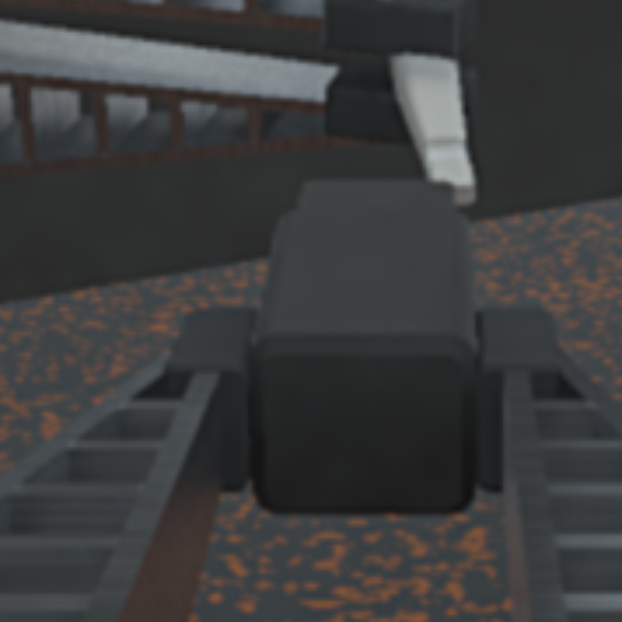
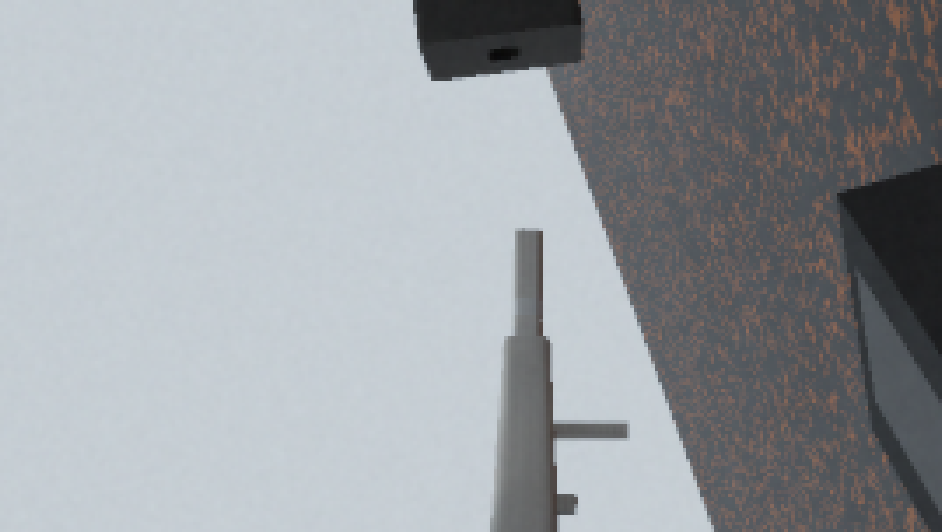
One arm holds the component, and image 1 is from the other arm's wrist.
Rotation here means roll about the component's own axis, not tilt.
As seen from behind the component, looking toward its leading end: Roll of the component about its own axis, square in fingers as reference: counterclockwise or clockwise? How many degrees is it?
0°
